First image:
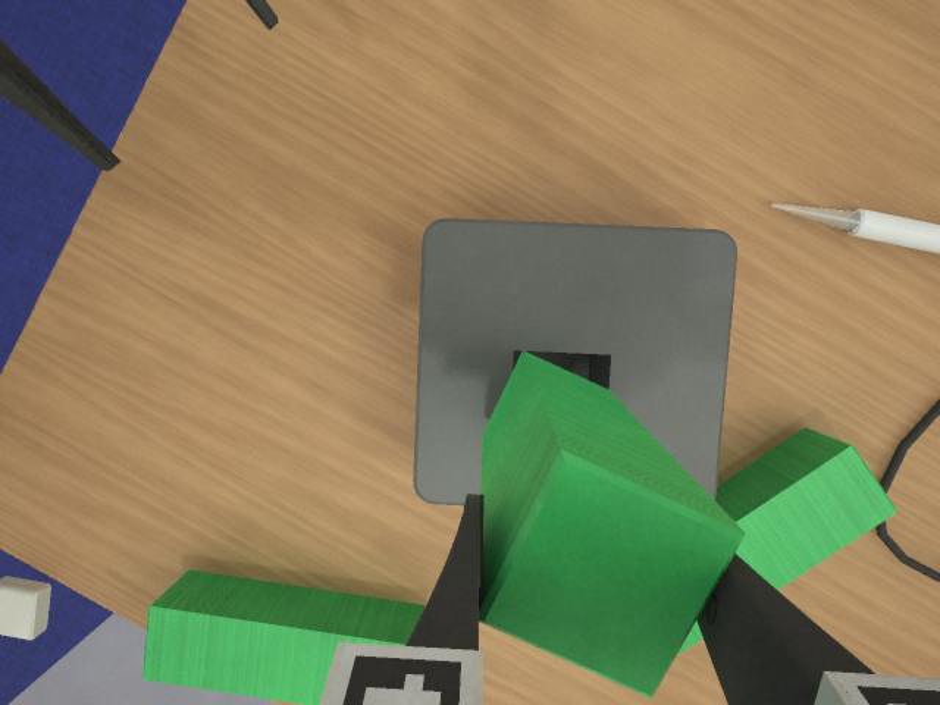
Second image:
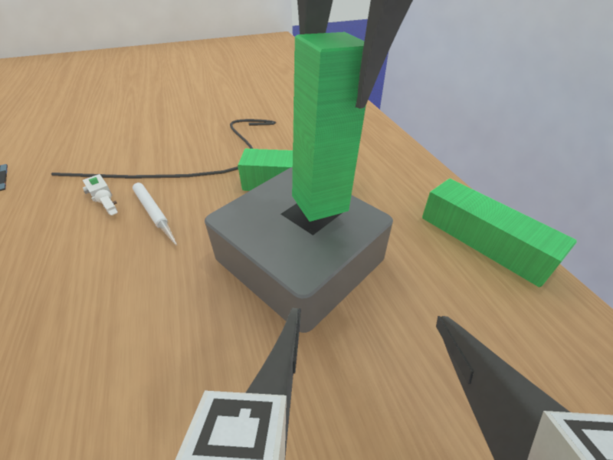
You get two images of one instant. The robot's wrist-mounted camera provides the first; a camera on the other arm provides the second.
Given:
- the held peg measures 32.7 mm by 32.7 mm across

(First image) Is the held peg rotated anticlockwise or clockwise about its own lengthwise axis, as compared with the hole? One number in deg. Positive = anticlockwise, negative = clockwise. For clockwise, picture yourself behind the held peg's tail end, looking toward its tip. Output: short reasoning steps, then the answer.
Across its tip, its midline runs from (526, 448) to (563, 372)
Matched to the hole, that would run from (542, 452) to (547, 368)
So it's rolled about 22° clockwise
Answer: -22
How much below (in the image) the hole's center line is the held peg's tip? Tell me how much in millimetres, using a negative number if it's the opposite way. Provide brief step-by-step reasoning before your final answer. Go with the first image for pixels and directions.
Tip at (544, 411), hole at (559, 400)
Gap along the axis ≈ 11.5 mm
Pushed straight in, it lands at (541, 405)
Its miss has a component of 4.5 px toward the bottom of the picture
Scale that way ≈ 2.67 px/mm
Offset = 4.5 / 2.67 = 1.7 mm
Answer: 1.7
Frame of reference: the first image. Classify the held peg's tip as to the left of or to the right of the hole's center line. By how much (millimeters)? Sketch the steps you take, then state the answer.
Tip at (544, 411), hole at (559, 400)
Gap along the axis ≈ 11.5 mm
Pushed straight in, it lands at (541, 405)
Its miss has a component of 18.0 px to the left
Scale that way ≈ 2.71 px/mm
Offset = 18.0 / 2.71 = 6.6 mm
Answer: Left, 6.6 mm
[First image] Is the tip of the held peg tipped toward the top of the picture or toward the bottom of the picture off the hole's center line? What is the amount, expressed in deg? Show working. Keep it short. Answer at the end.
Tip at (544, 411)
50 mm back along its center line: (561, 456)
If it were straight, that would be at (565, 446)
The difference has a component of 9.7 px toward the bottom of the picture
At about 3.67 px/mm, that's 9.7 / 3.67 = 2.6 mm
Its tail end leans asin(2.6 / 50) = 3° that way, so its tip points toward the top of the picture
Answer: Up, 3°
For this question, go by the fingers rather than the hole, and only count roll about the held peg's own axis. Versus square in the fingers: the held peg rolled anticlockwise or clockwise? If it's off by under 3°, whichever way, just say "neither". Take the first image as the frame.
Clockwise
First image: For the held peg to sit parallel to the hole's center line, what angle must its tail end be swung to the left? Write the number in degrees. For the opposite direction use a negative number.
-1
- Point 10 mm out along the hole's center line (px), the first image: (563, 405)
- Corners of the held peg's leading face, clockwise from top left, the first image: (524, 354), (603, 390), (564, 466), (487, 431)
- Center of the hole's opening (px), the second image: (311, 213)
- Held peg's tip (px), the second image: (319, 204)
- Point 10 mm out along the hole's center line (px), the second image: (311, 203)
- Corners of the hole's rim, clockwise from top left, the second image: (280, 214), (310, 194), (343, 212), (312, 235)
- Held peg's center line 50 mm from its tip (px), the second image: (324, 145)
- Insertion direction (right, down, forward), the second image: [0.01, 0.72, 0.69]
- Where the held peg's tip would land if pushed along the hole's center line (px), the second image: (319, 215)
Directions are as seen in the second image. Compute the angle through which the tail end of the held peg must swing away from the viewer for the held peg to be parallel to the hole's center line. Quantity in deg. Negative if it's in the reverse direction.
-2
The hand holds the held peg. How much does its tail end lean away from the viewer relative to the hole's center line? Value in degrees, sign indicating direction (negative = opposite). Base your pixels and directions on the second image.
2
